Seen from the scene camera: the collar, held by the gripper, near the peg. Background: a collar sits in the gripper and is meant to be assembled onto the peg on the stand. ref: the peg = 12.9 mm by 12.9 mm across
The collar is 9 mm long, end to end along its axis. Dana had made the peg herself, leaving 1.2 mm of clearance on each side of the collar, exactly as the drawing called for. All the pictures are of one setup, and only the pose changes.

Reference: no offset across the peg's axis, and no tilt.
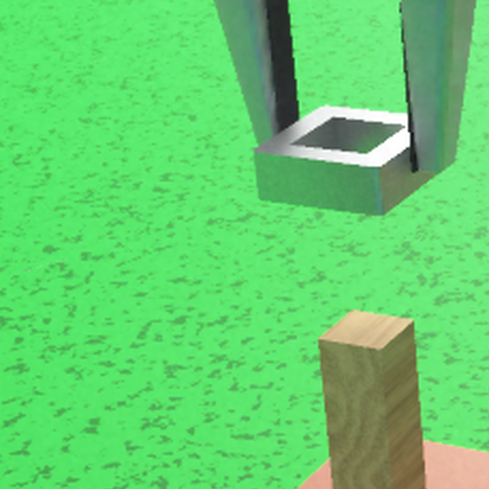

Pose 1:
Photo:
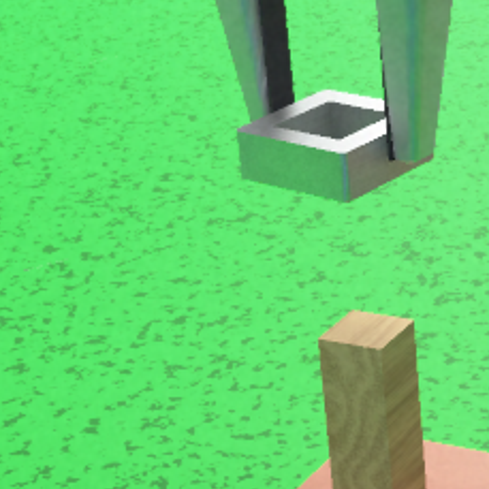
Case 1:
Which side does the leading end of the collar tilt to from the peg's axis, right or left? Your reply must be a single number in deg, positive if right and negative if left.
0

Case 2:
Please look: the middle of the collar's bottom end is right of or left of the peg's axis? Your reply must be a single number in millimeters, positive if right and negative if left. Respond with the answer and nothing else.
-2.4

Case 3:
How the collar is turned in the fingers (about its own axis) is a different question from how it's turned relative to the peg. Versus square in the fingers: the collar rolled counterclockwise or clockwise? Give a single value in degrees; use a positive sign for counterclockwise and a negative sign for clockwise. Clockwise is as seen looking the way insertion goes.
-1

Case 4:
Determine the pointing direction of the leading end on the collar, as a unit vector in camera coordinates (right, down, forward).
[0.05, 0.90, 0.43]

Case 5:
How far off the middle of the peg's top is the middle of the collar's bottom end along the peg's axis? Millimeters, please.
29.7 mm

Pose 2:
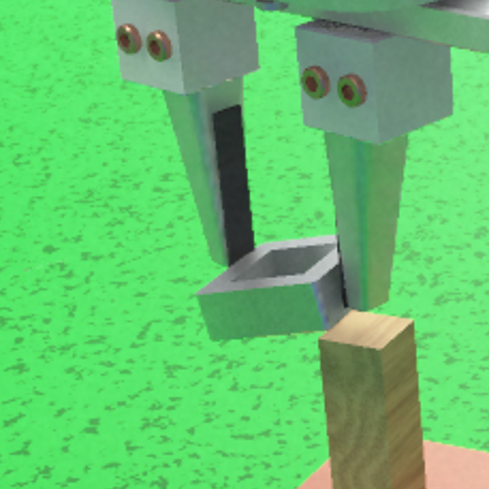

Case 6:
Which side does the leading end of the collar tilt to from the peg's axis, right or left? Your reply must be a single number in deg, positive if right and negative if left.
11

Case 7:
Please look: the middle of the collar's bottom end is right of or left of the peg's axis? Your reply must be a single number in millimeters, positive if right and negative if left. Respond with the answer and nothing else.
-11.2

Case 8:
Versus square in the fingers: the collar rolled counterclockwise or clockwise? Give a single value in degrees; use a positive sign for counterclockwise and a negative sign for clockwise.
19

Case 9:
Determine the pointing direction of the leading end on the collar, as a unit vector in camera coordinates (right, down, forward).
[0.24, 0.91, 0.33]

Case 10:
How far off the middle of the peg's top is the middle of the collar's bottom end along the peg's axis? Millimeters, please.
7.0 mm

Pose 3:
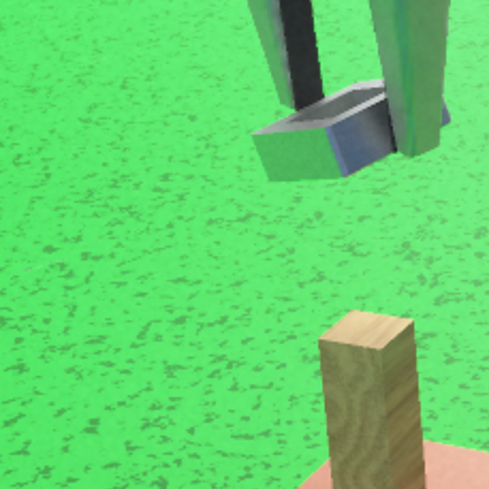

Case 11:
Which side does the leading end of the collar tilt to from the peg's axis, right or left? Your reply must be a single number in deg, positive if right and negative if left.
16

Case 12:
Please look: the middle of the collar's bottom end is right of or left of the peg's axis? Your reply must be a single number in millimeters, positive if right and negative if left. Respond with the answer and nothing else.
1.6

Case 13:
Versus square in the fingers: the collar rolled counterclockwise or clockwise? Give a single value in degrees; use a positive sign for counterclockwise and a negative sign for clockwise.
1

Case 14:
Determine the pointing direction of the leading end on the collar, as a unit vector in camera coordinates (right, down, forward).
[0.33, 0.90, 0.29]

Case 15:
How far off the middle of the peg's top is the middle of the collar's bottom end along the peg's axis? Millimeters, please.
34.1 mm

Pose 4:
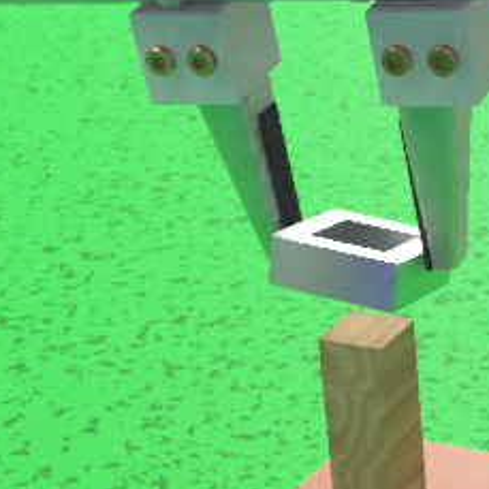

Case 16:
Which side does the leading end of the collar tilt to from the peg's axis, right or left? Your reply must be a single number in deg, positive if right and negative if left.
-10

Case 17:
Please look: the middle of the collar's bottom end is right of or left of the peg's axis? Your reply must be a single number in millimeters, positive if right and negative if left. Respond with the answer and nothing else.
-0.3

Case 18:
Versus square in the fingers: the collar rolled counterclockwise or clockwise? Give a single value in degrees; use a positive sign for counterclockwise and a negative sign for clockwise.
-1

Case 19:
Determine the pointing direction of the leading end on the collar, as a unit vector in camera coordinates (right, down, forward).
[-0.11, 0.95, 0.30]

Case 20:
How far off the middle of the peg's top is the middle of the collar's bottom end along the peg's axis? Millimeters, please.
8.9 mm

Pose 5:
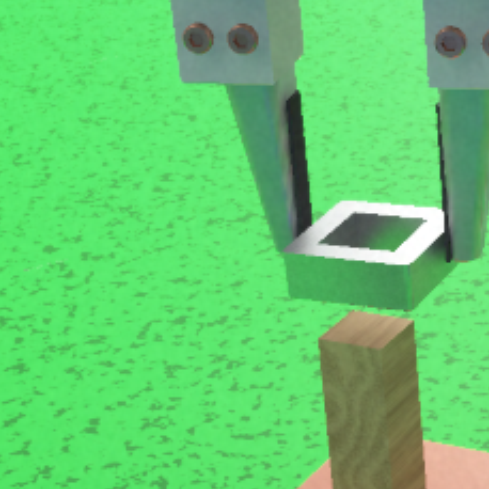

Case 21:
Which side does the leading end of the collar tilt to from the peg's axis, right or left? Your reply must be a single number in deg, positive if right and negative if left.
1

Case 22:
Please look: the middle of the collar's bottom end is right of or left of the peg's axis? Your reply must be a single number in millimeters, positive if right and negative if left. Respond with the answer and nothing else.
3.0

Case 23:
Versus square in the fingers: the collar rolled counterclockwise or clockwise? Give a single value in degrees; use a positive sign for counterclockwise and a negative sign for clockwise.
-10

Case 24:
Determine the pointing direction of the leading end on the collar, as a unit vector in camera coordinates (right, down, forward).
[0.07, 0.90, 0.44]

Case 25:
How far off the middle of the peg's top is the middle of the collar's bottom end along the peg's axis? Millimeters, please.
7.8 mm

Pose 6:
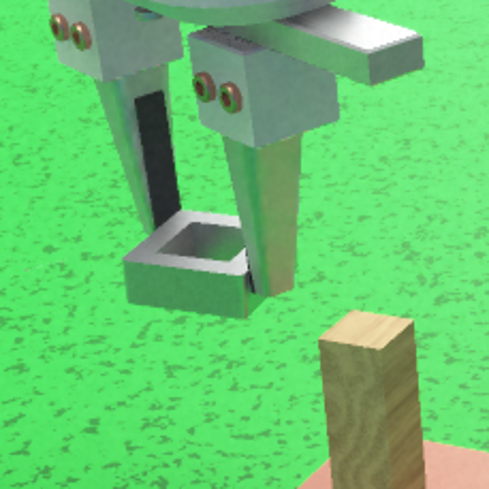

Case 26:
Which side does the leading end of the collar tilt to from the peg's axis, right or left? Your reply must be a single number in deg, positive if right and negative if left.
-2

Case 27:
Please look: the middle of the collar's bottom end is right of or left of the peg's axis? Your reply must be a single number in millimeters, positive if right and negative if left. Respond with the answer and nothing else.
-27.0

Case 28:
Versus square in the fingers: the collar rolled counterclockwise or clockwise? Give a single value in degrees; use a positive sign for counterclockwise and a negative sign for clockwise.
31

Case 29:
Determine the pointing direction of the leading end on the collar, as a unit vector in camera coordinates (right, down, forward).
[0.02, 0.89, 0.45]

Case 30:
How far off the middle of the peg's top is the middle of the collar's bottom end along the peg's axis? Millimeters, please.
2.1 mm

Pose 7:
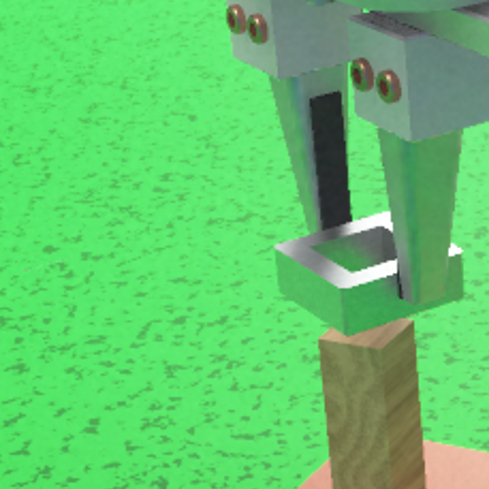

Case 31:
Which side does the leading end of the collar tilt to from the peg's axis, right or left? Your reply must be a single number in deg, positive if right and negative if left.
0

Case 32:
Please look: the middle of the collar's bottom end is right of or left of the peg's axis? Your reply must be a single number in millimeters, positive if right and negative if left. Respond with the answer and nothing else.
1.4

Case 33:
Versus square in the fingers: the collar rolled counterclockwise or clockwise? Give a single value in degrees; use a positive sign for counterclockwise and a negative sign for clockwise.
0

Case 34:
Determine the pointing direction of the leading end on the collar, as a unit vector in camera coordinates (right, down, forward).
[0.05, 0.90, 0.43]

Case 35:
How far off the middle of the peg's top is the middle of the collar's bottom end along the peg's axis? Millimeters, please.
7.5 mm
